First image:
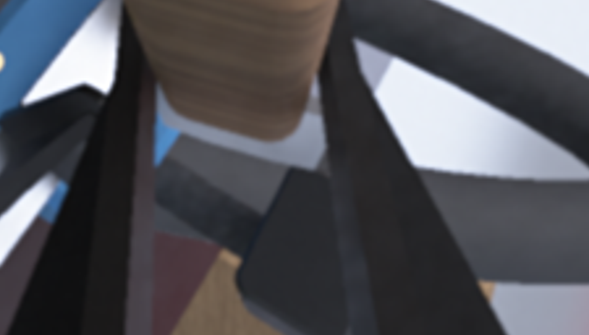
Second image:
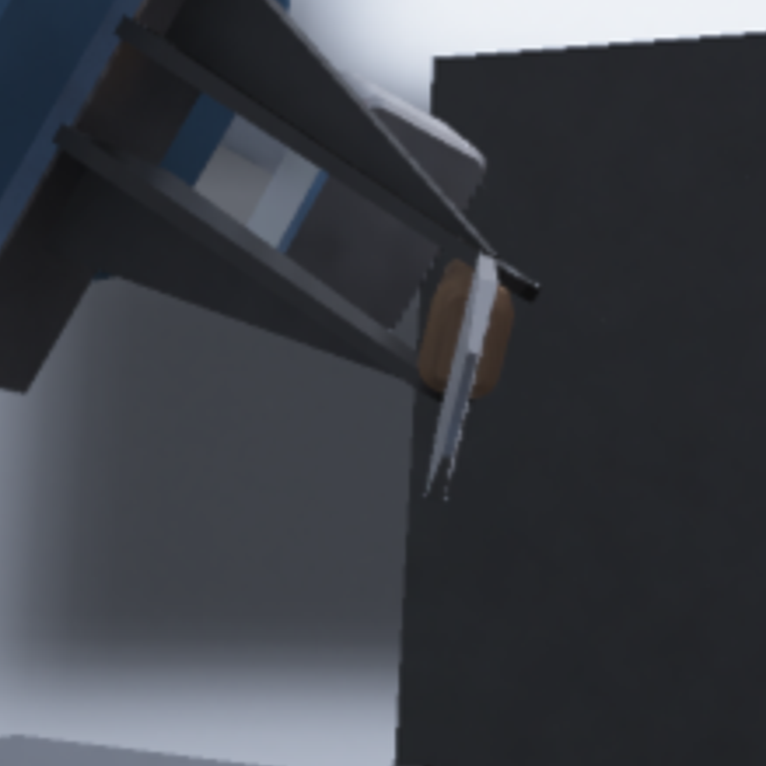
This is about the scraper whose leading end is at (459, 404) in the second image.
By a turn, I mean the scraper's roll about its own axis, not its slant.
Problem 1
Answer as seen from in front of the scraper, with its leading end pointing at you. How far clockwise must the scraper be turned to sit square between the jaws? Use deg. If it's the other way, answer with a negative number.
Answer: 17
